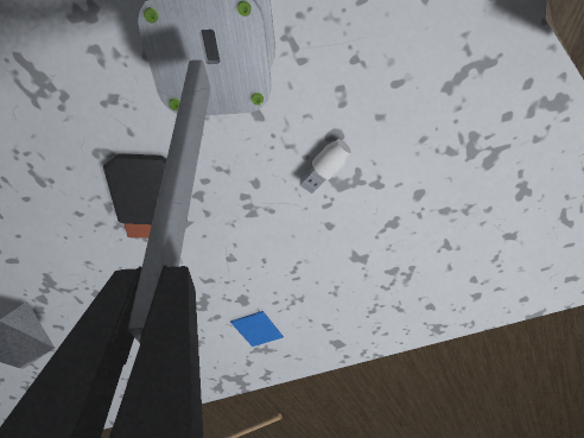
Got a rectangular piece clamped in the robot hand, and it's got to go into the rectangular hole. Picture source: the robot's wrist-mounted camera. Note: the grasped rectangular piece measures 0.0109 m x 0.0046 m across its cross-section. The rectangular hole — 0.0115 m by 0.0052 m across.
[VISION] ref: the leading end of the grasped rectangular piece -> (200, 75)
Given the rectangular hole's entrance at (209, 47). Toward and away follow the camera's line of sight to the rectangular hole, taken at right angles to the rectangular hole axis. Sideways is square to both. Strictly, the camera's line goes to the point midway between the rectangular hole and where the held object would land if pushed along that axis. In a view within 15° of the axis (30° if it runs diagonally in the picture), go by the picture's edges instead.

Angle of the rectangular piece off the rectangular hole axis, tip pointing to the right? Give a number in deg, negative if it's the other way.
-7
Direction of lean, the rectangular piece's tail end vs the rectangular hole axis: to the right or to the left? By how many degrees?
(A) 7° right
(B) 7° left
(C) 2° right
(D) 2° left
A
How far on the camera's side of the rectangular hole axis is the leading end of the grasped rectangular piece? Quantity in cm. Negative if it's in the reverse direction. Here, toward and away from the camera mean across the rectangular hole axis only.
-0.2
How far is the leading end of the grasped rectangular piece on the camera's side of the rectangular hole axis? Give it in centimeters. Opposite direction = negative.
-0.2
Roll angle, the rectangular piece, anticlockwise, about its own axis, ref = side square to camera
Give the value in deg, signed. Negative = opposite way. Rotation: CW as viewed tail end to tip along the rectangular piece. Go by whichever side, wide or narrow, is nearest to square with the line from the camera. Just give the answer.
24
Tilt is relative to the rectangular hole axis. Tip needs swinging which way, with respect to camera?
Away from the camera.
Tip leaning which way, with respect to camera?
Toward the camera.
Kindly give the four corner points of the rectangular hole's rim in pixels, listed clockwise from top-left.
(198, 30), (213, 29), (220, 63), (205, 64)
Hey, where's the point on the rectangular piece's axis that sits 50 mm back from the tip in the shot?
(175, 195)
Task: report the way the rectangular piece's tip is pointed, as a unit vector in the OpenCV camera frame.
[0.00, -0.83, 0.55]
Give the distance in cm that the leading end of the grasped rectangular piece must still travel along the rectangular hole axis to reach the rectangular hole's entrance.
1.9 cm
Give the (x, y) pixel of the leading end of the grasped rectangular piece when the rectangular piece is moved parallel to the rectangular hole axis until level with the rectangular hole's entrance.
(209, 53)
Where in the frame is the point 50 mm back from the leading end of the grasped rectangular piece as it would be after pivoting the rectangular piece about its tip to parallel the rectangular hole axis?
(165, 158)
